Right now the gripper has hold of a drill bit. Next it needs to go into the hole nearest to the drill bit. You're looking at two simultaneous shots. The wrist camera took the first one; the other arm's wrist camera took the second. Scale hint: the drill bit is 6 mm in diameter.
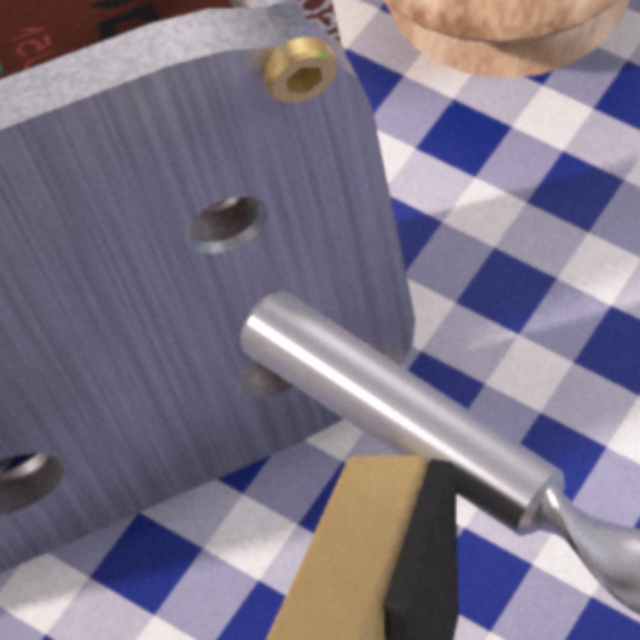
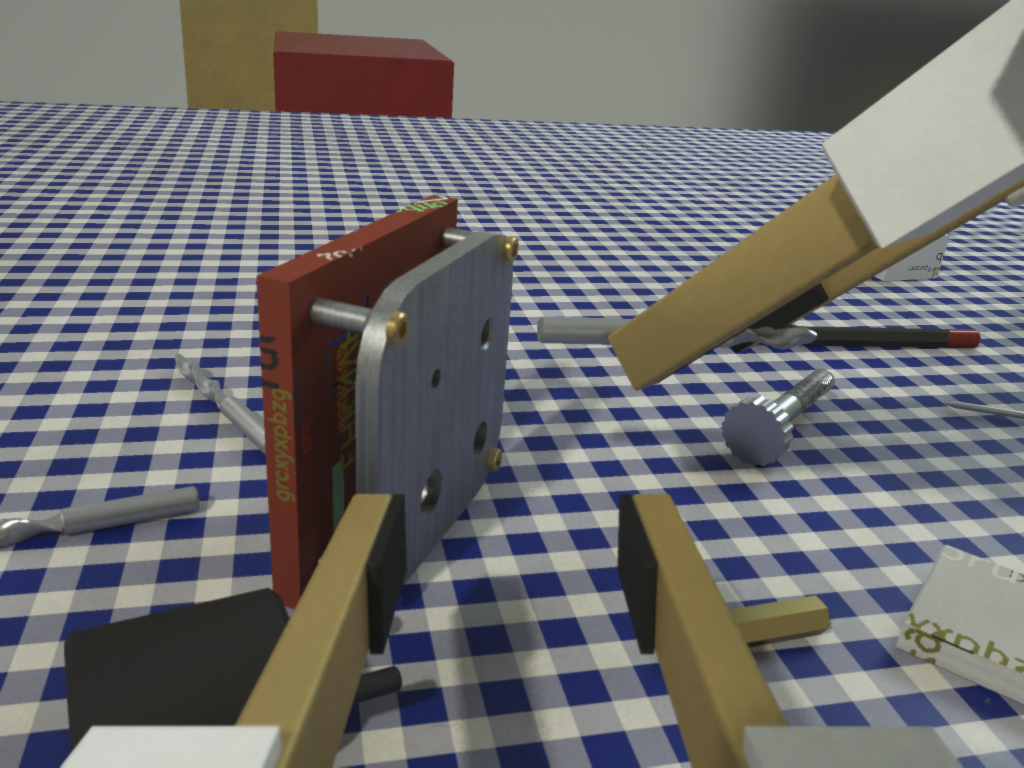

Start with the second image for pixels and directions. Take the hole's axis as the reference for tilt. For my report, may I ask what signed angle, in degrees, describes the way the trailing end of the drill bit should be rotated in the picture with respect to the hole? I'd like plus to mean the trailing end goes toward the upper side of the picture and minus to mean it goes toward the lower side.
-10.3°

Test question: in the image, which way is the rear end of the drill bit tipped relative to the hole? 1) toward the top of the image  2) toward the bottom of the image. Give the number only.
1

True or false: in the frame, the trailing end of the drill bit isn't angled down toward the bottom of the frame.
True

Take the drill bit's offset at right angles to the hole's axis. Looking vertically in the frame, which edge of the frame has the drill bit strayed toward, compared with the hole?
The top edge

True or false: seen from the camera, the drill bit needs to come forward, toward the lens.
False

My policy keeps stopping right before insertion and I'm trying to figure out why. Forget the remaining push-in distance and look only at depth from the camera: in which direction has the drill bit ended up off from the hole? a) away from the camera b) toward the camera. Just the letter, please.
b

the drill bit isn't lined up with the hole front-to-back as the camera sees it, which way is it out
forward, toward the camera

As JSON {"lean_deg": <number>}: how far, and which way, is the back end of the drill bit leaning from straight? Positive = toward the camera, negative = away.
{"lean_deg": -26.7}

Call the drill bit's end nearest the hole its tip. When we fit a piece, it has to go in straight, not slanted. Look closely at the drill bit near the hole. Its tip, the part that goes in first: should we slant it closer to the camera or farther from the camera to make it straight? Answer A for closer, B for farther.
B

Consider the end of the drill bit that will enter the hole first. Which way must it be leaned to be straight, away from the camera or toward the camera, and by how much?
Away from the camera, 26.7°
